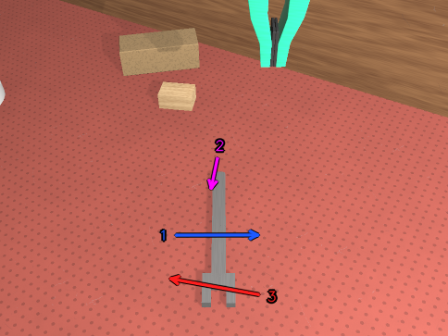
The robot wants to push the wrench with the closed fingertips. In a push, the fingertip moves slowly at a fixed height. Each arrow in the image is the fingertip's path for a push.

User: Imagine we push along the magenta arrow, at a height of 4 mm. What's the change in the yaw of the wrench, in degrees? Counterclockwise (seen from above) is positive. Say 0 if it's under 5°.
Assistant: 0
